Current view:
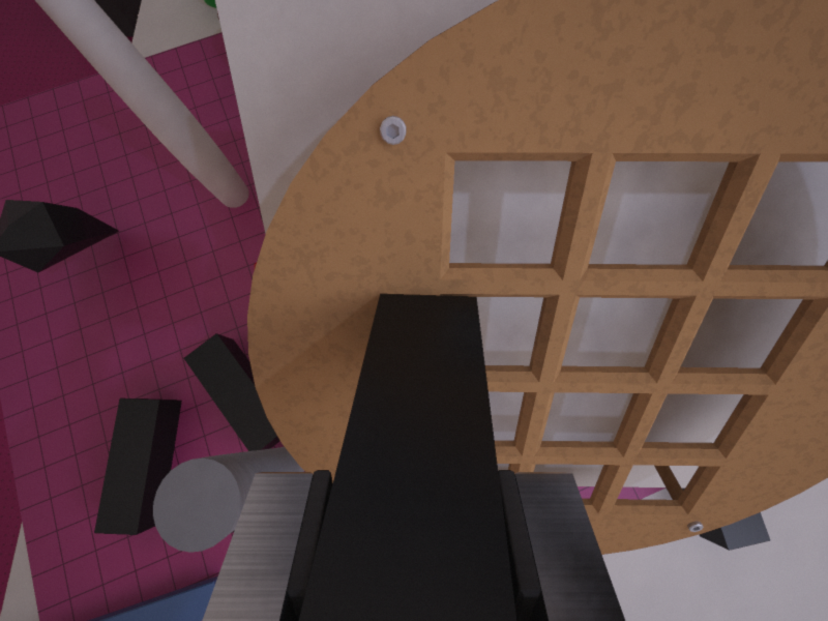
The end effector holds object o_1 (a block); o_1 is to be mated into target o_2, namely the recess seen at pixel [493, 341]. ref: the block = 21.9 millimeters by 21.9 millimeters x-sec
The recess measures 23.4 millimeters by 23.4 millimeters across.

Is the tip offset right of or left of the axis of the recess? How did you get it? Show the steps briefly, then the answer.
Tip at (427, 333), recess at (493, 341)
Gap along the axis ≈ 0.7 mm
Pushed straight in, it lands at (427, 331)
Its miss has a component of 64.1 px left
Scale that way ≈ 4.1 px/mm
Offset = 64.1 / 4.1 = 15.6 mm
Answer: left
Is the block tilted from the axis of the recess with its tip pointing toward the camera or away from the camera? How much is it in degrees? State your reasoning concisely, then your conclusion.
If it were straight, the block would be seen about 37° from end-on
It's seen about 37° from end-on
Its rear end leans 37 - 37 = 0°
Answer: 0°
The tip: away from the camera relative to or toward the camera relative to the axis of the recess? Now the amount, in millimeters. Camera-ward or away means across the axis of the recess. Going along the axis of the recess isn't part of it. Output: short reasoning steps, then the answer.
Tip at (427, 333), recess at (493, 341)
Gap along the axis ≈ 0.7 mm
Pushed straight in, it lands at (427, 331)
Its miss has a component of 17.9 px toward the camera
Scale that way ≈ 3.23 px/mm
Offset = 17.9 / 3.23 = 5.5 mm
Answer: toward, 5.5 mm
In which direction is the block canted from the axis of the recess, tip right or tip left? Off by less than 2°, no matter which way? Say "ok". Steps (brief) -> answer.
Tip at (427, 333)
50 mm back along its center line: (415, 545)
If it were straight, that would be at (431, 546)
The difference has a component of 16.0 px left
At about 7.0 px/mm, that's 16.0 / 7.0 = 2.3 mm
Its rear end leans asin(2.3 / 50) = 3° that way, so its tip points right
Answer: right
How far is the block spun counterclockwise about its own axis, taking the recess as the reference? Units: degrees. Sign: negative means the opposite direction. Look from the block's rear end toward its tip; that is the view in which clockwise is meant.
0
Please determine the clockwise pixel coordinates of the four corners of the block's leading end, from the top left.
(380, 292), (476, 295), (469, 368), (384, 365)
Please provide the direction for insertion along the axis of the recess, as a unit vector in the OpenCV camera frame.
[0.01, -0.56, 0.83]
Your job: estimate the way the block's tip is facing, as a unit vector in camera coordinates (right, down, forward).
[0.06, -0.56, 0.83]
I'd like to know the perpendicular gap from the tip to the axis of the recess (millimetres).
16.6 mm
